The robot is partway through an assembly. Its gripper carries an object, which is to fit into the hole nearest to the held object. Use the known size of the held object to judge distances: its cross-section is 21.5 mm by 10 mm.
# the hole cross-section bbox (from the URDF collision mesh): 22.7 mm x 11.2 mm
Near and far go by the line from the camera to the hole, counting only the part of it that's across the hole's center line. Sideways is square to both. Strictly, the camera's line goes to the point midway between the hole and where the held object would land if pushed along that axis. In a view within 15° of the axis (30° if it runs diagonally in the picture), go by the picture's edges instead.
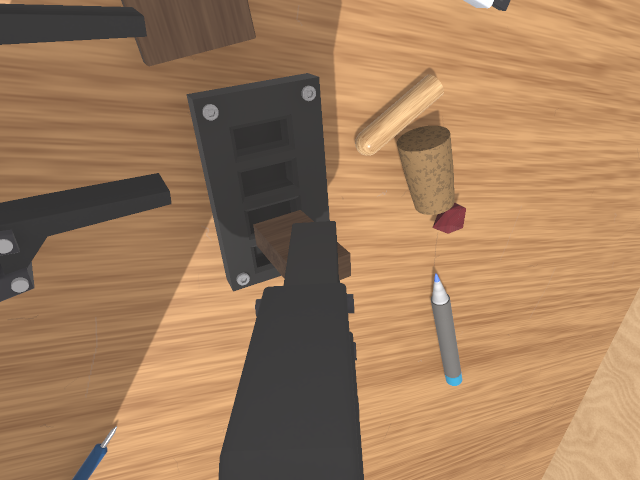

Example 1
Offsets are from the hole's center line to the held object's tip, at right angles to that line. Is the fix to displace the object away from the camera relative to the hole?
Yes
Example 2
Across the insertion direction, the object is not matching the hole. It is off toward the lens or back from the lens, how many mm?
Toward the lens, 2.7 mm.
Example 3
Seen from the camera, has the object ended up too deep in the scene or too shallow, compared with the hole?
Too shallow
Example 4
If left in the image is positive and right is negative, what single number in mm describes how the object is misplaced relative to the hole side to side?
+1.6 mm
